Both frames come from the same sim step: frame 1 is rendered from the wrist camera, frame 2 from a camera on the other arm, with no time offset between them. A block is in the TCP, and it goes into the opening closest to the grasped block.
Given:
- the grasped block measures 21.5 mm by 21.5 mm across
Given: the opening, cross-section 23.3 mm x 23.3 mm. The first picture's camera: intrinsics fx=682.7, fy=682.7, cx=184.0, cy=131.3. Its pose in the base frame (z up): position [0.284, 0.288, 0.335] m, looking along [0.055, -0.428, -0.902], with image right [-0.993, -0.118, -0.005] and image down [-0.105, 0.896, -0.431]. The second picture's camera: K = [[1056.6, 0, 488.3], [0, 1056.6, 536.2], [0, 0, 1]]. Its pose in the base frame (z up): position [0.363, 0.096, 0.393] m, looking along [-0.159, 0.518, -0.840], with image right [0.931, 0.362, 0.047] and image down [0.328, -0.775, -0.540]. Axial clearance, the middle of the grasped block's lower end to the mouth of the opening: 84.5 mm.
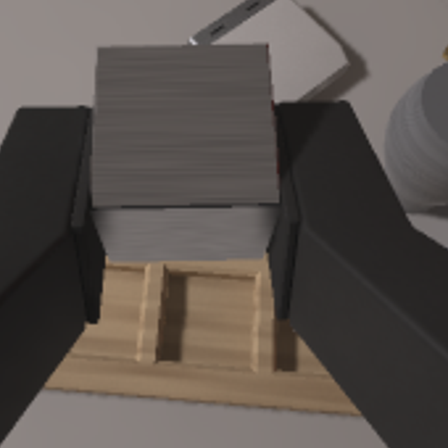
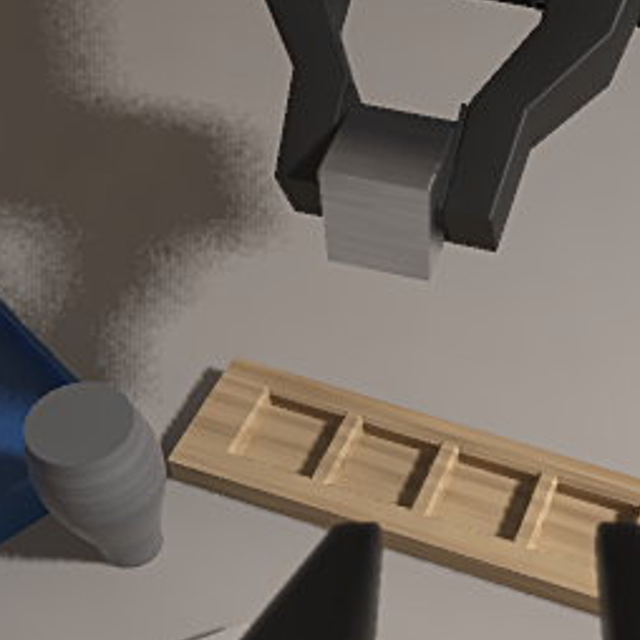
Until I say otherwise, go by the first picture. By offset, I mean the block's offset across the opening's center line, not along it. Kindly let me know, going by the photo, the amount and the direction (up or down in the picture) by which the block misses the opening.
Up, 2.9 mm
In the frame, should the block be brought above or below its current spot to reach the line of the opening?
Below
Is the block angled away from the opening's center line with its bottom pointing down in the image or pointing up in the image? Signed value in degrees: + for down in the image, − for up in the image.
0
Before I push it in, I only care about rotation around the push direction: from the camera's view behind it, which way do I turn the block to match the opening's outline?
Clockwise
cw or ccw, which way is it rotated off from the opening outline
ccw
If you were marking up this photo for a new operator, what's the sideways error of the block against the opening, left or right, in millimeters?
Left, 5.9 mm
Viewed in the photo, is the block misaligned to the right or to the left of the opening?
Left
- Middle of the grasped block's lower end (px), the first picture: [184, 190]
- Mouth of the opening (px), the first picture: [209, 316]
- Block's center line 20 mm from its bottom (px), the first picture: [184, 131]
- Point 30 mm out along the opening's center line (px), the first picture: [212, 291]
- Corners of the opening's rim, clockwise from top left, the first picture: [168, 268], [255, 275], [252, 367], [159, 360]
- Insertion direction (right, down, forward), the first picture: [0.00, 0.43, 0.90]
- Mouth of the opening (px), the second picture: [384, 461]
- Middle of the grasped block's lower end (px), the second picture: [392, 237]
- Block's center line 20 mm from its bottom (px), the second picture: [389, 157]
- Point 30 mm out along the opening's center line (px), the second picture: [380, 391]
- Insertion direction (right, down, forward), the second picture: [-0.05, 0.54, 0.84]
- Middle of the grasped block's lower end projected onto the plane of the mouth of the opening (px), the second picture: [402, 474]
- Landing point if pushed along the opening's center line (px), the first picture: [186, 305]
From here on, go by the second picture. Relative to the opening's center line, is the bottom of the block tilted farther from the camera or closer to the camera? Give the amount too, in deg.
0°
